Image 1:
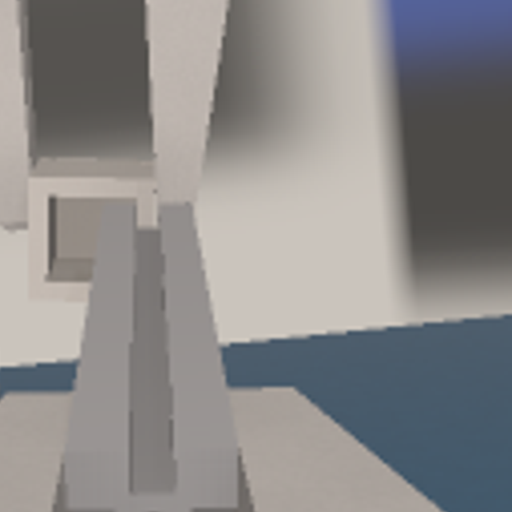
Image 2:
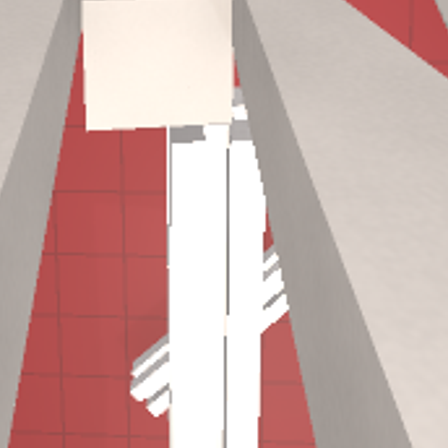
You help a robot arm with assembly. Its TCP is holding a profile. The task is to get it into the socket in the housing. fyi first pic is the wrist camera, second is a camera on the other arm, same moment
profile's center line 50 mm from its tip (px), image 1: [149, 341]
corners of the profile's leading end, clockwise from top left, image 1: [103, 204], [191, 202], [192, 287], [105, 289]
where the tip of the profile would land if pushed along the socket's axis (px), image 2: [213, 86]
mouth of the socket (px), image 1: [91, 240]
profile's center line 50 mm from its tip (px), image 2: [211, 354]
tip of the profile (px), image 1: [148, 246]
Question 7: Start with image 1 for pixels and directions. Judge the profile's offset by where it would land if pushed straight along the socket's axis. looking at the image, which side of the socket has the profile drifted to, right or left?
right
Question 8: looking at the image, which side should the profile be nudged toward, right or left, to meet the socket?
left
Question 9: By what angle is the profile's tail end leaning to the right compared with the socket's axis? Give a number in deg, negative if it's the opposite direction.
0
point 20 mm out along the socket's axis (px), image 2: [155, 195]
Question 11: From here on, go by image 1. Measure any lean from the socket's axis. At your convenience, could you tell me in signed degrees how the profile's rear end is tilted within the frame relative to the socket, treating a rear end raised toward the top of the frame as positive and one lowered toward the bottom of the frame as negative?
-2°
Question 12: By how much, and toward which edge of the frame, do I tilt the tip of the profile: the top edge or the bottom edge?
2° toward the bottom edge
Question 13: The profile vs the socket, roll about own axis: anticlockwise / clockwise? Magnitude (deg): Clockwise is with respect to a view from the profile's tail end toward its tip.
anticlockwise, 2°
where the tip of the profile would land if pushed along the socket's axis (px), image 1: [148, 240]
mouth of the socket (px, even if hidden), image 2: [153, 88]
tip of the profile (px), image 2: [213, 113]
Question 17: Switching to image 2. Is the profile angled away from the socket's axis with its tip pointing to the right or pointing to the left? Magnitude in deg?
0°
